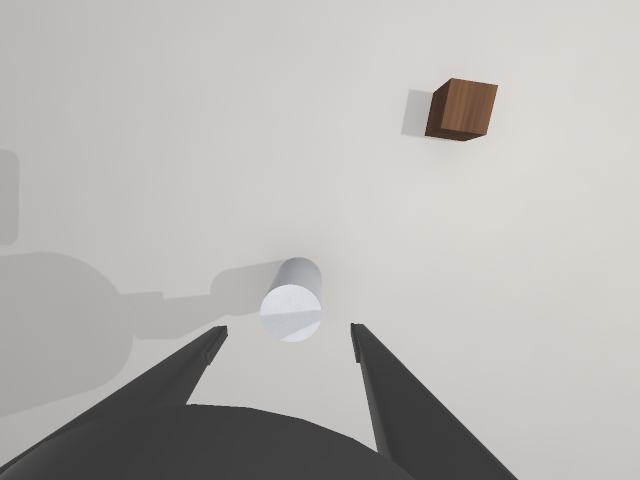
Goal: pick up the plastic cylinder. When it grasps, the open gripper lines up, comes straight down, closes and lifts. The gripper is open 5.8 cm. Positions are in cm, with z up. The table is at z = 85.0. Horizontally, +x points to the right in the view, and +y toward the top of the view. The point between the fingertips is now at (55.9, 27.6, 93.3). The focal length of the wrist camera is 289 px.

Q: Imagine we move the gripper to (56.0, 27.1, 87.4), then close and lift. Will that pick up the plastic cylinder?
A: Yes.

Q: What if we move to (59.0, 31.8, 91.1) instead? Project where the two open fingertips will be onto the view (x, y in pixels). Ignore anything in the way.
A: (295, 234) and (407, 232)

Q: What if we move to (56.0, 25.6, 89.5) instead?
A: (251, 329) and (345, 327)

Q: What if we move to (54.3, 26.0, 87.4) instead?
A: (233, 308) and (318, 306)

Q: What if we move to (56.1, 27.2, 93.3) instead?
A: (232, 338) and (354, 336)
